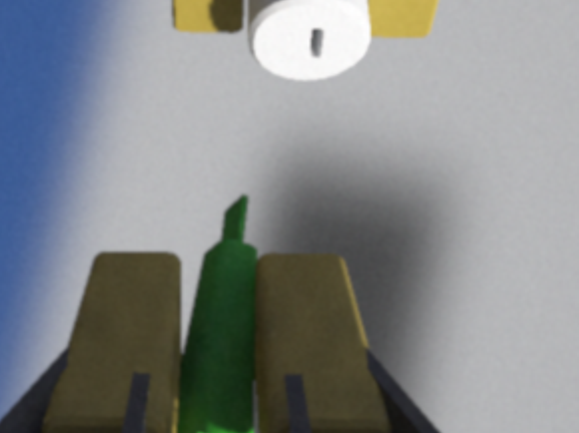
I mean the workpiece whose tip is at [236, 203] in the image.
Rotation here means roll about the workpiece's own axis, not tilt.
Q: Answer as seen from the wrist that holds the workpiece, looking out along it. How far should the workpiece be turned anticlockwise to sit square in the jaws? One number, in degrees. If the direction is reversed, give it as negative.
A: +26
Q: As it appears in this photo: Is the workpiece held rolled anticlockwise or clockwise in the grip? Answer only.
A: Clockwise
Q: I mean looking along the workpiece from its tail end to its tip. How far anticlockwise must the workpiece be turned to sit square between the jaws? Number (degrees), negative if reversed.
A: +26
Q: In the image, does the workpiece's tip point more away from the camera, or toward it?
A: Away
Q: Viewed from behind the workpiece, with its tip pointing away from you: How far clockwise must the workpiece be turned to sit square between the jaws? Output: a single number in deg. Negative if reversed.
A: -26
